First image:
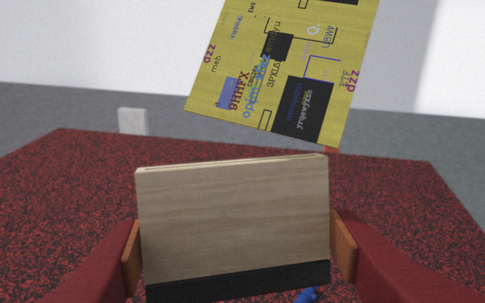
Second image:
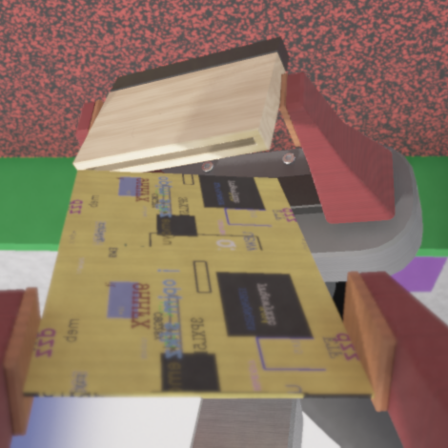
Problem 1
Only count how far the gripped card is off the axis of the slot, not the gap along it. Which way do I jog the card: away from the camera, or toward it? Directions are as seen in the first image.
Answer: toward

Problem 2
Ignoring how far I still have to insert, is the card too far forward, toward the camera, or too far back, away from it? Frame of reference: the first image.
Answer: It's too far back.

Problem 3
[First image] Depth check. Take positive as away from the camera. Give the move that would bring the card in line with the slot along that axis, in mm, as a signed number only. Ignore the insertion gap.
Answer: -3

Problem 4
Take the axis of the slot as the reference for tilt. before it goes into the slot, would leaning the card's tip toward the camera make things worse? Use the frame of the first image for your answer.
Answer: yes

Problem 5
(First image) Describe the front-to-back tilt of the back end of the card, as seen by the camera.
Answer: Leaning away from the camera

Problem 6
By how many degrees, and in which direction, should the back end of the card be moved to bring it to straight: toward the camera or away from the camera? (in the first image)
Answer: 19°, toward the camera

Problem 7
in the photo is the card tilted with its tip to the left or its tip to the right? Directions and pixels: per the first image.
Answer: left

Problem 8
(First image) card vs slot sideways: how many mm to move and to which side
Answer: 8 mm, left

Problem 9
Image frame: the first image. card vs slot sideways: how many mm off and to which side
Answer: 8 mm, right

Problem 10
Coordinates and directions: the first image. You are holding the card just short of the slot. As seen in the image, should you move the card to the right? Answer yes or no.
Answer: No
